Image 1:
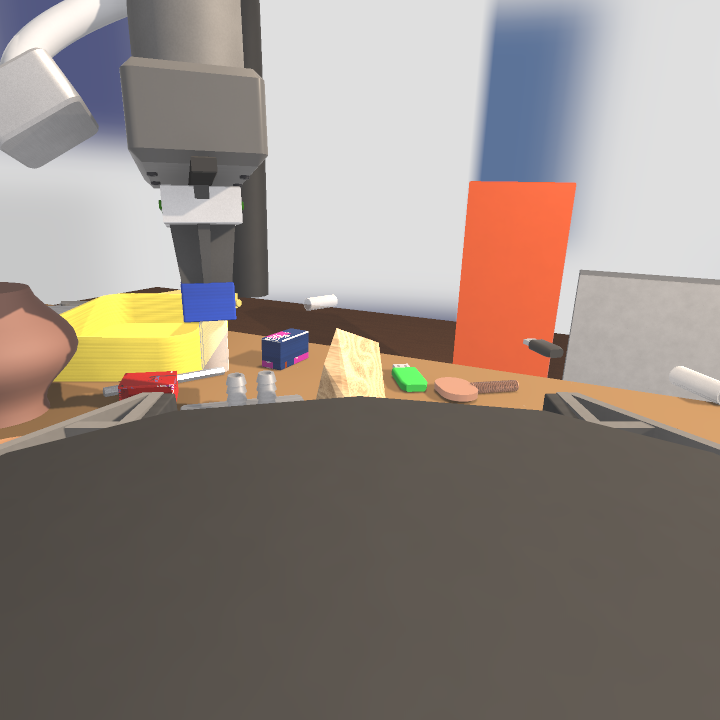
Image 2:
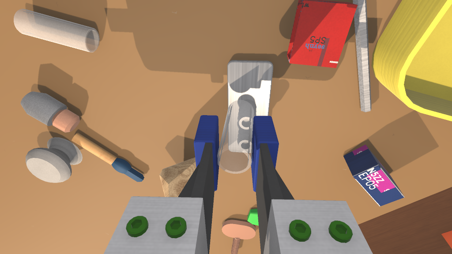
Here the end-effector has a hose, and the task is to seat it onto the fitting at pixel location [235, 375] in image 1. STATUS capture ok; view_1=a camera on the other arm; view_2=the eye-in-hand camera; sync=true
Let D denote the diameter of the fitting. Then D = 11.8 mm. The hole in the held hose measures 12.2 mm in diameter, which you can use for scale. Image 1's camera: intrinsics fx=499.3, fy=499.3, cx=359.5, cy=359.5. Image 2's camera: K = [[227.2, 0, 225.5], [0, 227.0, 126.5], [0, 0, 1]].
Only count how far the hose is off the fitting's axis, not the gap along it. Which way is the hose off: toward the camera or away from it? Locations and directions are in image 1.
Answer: Toward the camera, 4.2 mm.

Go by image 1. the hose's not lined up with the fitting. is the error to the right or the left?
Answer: to the left
